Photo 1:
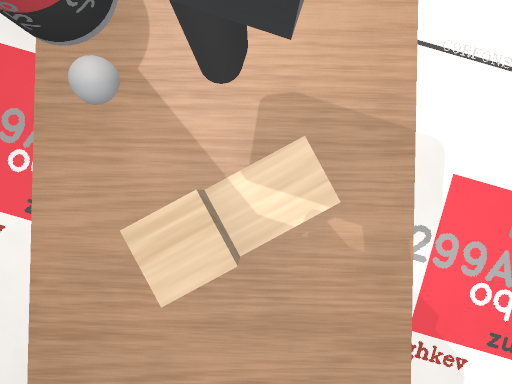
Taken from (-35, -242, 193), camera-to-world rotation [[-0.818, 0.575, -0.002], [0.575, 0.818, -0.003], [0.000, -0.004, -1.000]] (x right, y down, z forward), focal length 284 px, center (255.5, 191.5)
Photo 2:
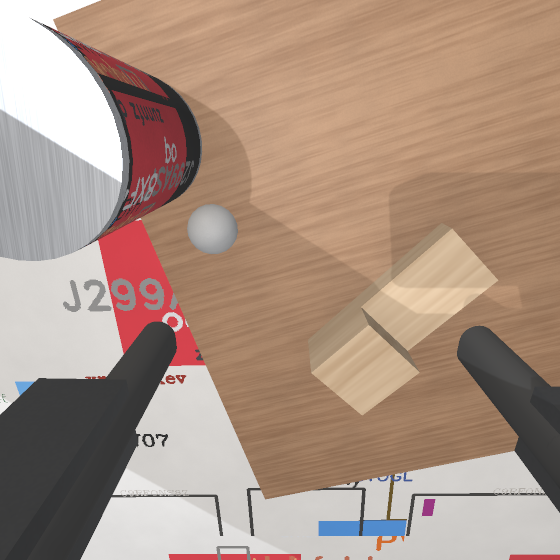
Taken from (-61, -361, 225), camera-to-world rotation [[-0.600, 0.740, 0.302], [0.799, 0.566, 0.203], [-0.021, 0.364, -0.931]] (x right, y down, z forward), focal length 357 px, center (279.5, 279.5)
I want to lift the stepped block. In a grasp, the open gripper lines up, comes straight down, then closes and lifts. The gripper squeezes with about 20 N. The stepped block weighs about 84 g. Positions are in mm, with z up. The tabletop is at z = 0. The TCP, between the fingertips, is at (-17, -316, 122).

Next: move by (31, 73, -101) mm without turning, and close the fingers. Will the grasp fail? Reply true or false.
false

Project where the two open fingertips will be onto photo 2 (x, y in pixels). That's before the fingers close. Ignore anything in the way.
(291, 351) and (430, 353)

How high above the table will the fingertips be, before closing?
21 mm

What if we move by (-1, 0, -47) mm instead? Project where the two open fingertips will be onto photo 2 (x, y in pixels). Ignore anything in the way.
(207, 283) and (410, 286)

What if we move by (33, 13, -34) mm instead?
(185, 364) and (387, 368)

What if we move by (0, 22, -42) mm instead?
(246, 317) and (449, 319)
